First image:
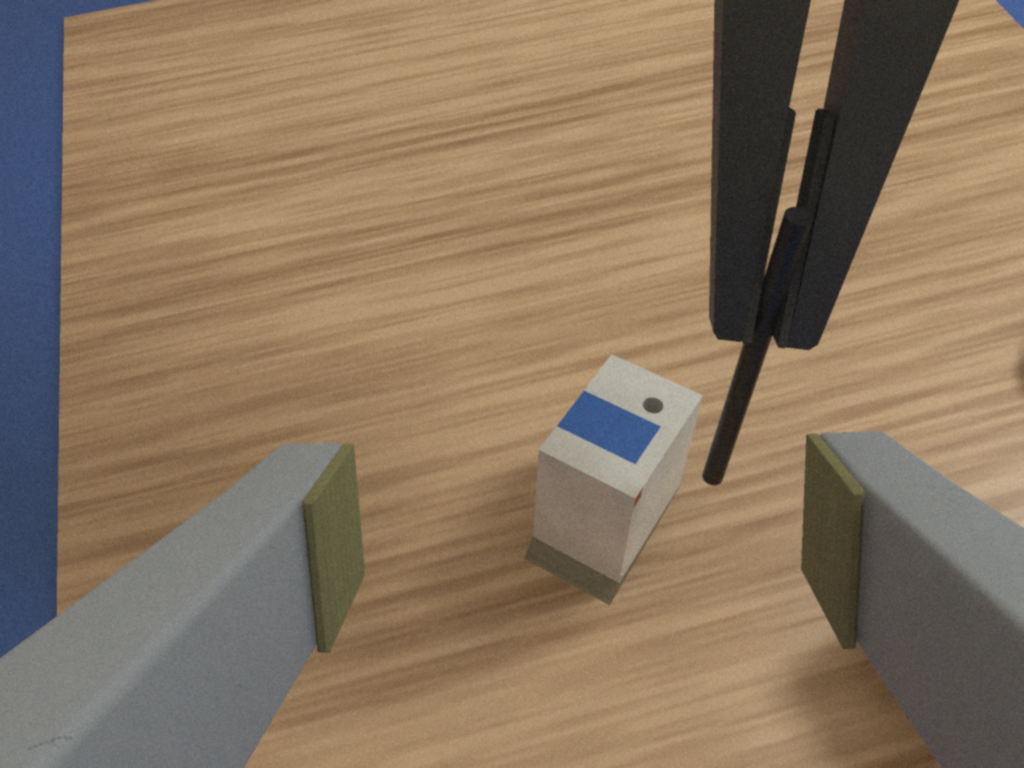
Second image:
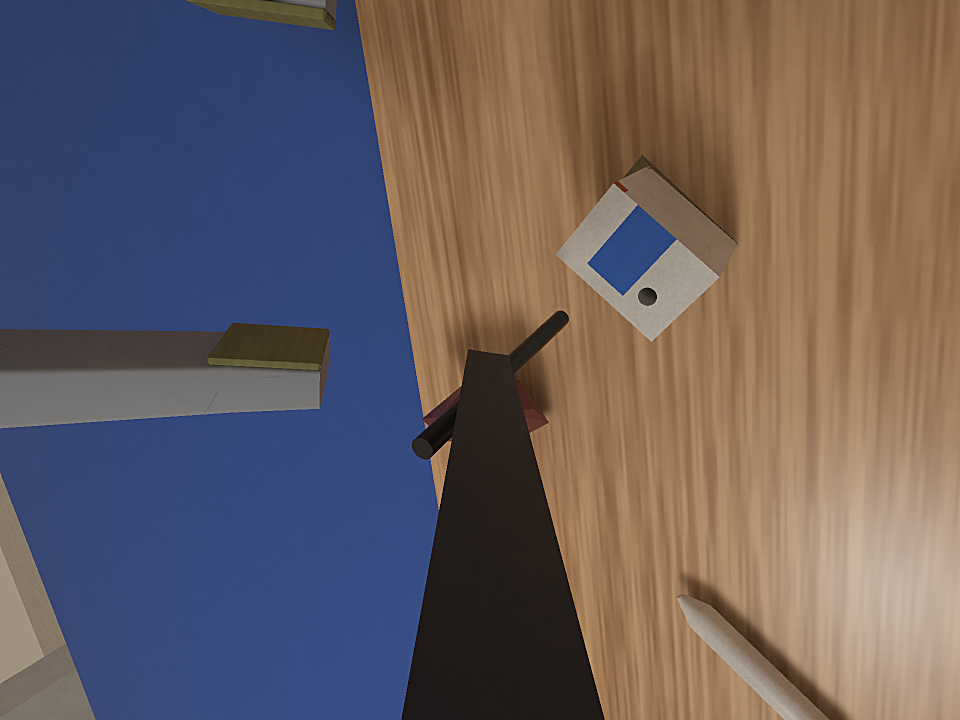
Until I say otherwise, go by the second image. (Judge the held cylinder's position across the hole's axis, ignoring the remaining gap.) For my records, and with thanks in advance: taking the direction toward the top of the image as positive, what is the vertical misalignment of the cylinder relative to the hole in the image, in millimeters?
-9.1 mm
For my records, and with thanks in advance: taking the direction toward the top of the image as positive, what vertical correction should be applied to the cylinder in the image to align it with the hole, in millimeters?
+9.1 mm
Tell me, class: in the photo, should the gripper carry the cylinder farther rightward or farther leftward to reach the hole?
It should carry it farther rightward.
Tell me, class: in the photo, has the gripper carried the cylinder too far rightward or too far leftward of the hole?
It has carried it too far leftward.
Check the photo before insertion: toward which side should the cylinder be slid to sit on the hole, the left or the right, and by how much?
The right, 22.0 mm
